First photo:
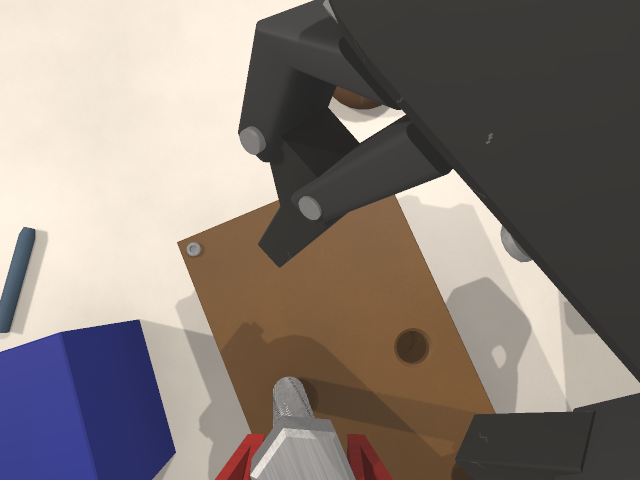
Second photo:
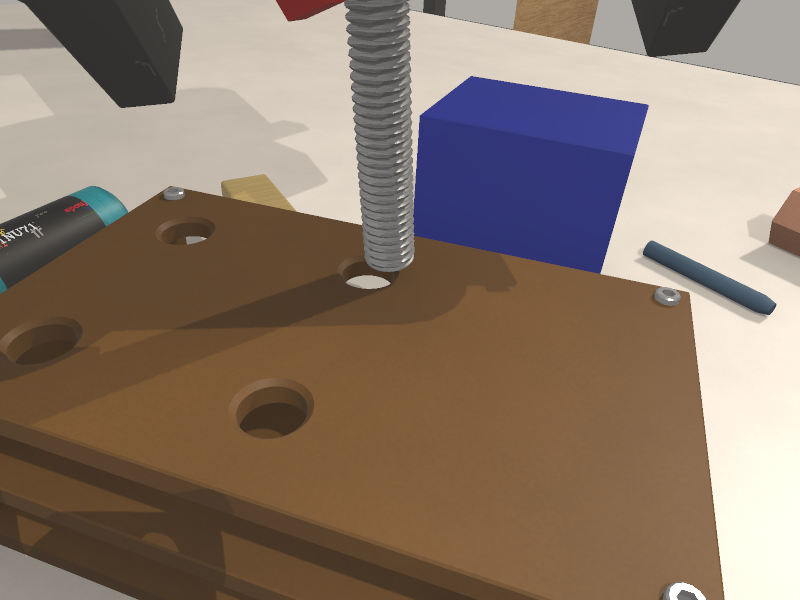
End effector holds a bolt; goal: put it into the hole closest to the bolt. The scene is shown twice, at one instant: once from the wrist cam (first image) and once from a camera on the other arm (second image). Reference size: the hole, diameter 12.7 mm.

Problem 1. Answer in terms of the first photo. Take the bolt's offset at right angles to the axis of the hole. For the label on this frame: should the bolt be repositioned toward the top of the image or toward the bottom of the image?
Bottom
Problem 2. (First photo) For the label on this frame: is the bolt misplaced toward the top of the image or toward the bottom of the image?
Top
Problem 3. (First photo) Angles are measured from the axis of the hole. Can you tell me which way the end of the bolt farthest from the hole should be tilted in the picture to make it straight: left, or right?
Left
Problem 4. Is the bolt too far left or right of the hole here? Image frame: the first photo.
left
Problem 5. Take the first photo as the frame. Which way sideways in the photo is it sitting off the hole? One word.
left
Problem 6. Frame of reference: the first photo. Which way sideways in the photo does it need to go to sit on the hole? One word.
right
